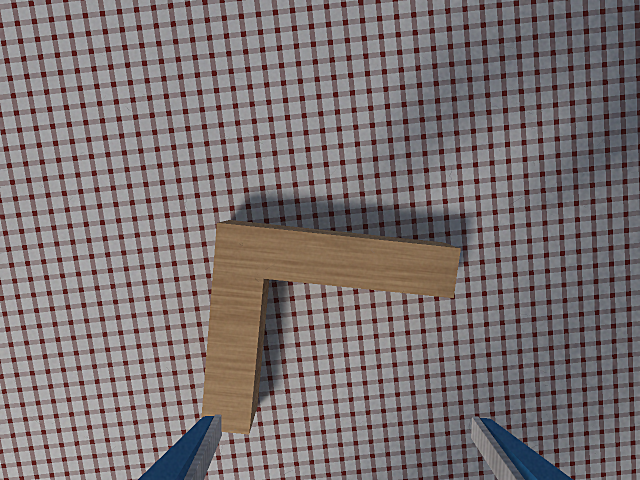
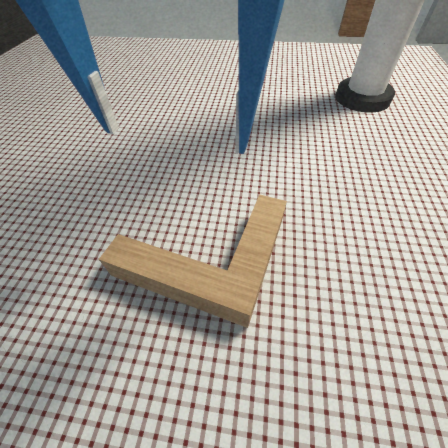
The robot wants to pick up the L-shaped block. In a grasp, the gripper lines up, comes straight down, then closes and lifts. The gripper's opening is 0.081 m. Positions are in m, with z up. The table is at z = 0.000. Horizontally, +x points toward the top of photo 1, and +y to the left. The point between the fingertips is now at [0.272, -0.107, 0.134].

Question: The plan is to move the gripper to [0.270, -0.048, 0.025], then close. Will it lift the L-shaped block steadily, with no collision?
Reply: Yes.
